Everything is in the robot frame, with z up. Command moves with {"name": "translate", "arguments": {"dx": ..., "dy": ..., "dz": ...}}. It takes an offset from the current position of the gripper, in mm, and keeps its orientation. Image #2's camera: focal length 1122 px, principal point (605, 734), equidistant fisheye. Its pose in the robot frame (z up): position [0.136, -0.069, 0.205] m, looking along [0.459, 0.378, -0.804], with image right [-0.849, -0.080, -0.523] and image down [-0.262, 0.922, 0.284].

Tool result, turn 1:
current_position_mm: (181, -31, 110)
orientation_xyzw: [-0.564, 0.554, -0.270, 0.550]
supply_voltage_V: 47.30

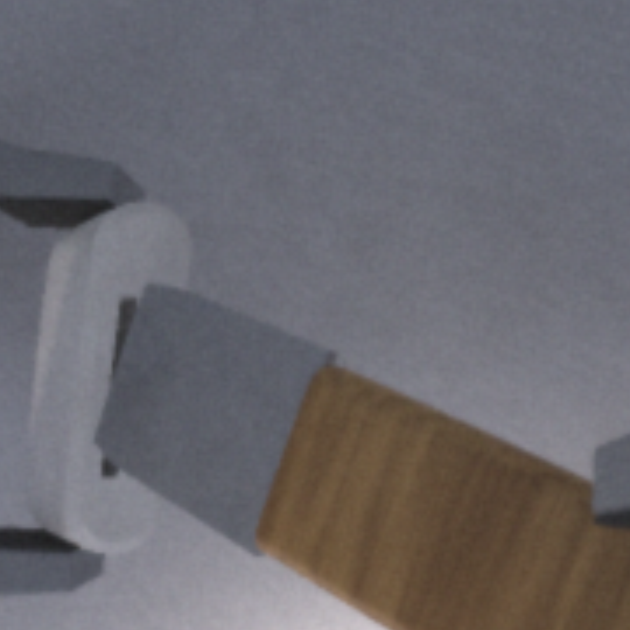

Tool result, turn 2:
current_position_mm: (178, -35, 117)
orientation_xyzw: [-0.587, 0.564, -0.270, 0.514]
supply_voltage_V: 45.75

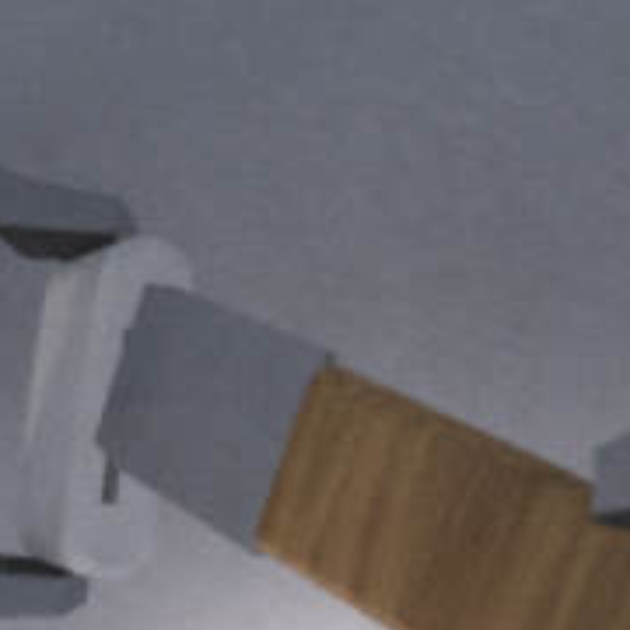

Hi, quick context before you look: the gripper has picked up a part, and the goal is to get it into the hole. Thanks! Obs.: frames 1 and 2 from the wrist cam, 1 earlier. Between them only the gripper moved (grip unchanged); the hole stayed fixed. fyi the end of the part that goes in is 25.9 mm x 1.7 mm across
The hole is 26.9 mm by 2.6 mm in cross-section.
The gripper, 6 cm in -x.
{"name": "translate", "arguments": {"dx": -60, "dy": 0, "dz": 0}}
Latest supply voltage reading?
45.75 V
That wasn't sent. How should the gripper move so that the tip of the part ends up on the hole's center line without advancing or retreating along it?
{"name": "translate", "arguments": {"dx": -1, "dy": 8, "dz": -3}}
